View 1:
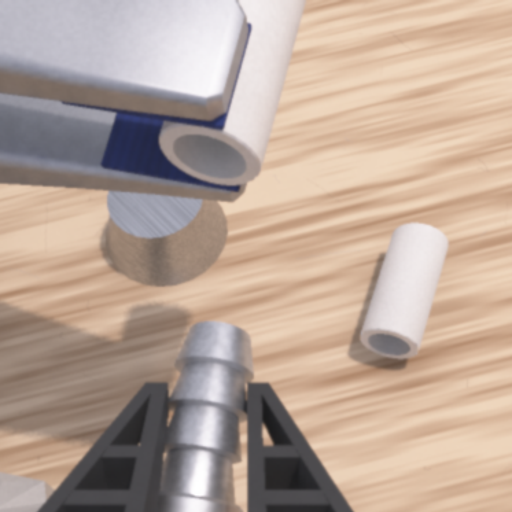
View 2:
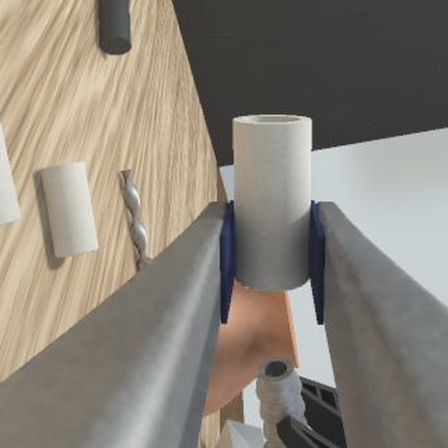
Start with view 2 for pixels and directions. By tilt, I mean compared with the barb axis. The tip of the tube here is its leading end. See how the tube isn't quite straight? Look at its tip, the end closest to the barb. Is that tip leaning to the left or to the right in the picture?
Left

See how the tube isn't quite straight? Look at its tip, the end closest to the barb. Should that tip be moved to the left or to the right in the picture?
Right

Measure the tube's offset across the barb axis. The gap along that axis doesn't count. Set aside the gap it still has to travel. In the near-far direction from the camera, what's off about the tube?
It's too near the camera.

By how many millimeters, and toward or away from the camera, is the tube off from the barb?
6.0 mm toward the camera.

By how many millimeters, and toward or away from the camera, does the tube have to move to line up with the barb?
6.0 mm away from the camera.

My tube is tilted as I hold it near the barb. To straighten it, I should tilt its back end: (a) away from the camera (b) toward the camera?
b

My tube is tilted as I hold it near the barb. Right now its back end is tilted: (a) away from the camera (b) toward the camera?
a

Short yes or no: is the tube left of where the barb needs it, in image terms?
No

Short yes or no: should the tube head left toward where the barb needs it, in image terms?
Yes
